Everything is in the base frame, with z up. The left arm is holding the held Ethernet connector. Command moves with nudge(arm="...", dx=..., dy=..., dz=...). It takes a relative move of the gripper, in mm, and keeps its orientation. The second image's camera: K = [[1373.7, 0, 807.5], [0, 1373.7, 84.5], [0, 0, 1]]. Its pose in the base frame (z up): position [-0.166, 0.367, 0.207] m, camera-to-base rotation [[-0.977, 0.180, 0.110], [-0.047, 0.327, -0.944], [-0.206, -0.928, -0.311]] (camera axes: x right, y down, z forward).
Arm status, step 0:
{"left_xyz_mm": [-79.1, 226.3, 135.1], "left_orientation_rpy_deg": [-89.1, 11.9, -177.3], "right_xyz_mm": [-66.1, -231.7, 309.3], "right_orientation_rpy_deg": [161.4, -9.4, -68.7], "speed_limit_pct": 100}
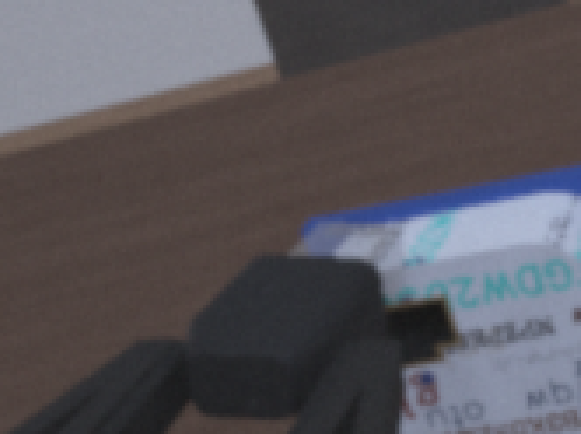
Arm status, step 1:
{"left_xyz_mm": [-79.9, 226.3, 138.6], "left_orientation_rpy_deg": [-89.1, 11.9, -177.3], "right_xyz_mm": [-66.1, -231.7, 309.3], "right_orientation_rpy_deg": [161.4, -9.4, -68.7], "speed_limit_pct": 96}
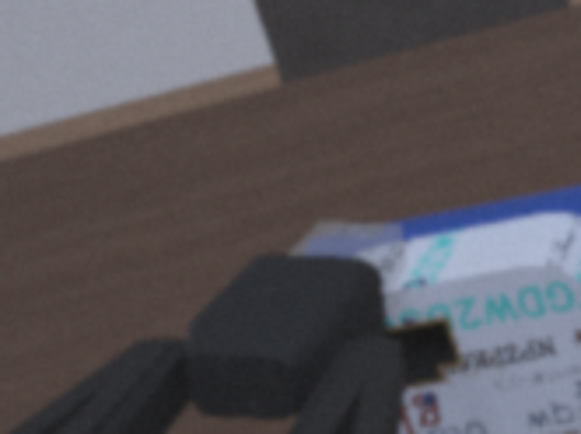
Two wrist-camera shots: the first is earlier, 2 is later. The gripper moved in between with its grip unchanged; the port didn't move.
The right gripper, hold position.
nudge(arm="right", dx=0.0, dy=0.0, dz=0.0)
